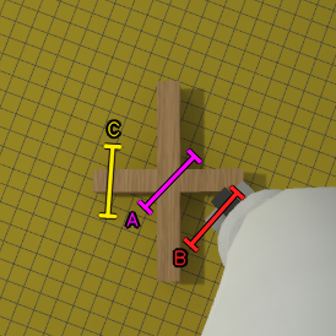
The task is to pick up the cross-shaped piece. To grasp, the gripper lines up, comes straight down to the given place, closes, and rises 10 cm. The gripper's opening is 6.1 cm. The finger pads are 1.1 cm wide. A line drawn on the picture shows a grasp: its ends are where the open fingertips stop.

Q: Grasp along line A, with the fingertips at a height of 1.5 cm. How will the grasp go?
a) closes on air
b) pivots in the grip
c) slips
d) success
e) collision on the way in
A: d
